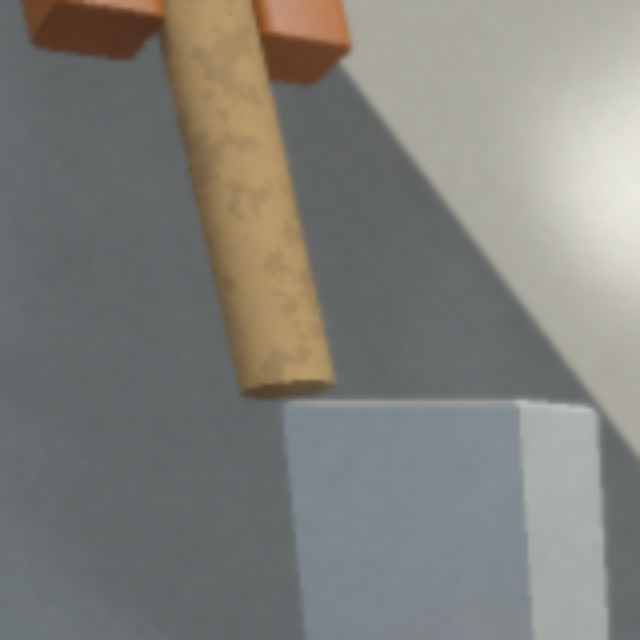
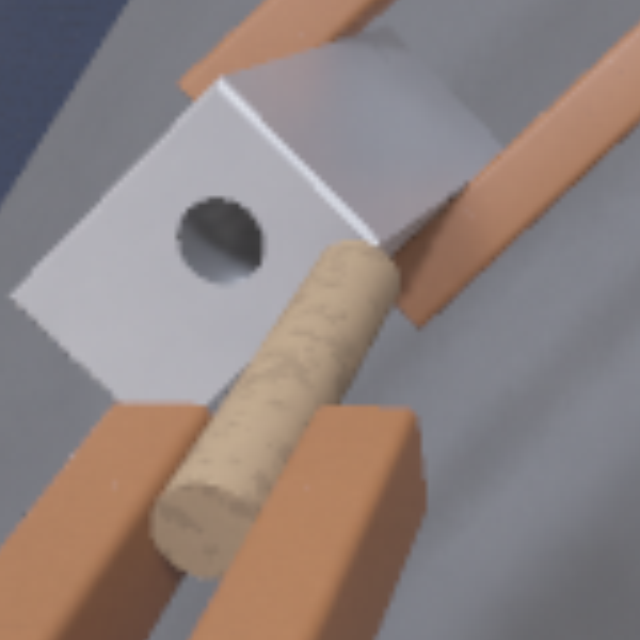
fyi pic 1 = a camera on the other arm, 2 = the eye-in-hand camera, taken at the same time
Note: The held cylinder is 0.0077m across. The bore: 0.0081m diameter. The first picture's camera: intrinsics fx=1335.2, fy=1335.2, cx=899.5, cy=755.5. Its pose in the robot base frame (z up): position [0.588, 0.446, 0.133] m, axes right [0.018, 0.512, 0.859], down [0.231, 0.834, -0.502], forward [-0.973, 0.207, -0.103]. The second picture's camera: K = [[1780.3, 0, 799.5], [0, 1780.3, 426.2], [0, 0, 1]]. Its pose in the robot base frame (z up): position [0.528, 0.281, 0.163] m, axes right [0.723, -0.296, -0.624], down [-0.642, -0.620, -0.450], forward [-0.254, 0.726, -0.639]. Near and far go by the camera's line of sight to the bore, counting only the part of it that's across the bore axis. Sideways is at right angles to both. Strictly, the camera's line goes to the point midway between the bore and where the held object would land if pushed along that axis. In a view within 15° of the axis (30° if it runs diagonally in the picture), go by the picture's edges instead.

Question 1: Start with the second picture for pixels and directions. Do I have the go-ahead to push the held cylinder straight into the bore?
Not yet. Tilt the held cylinder's back end 3° left and 11° up in the image, pivoting on its tip. Move the held cylinder 12.6 mm left and 3.1 mm up in the image. Then slide it straight in.
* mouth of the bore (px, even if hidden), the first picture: (441, 402)
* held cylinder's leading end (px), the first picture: (288, 390)
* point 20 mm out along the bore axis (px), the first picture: (424, 168)
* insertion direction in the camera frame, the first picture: [0.00, 0.97, 0.23]
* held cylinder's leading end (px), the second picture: (357, 279)
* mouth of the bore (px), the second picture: (220, 241)
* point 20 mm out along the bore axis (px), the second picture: (126, 293)
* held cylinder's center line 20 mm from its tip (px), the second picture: (298, 379)
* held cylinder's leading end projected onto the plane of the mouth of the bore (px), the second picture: (360, 277)
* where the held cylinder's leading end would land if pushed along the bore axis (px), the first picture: (289, 400)
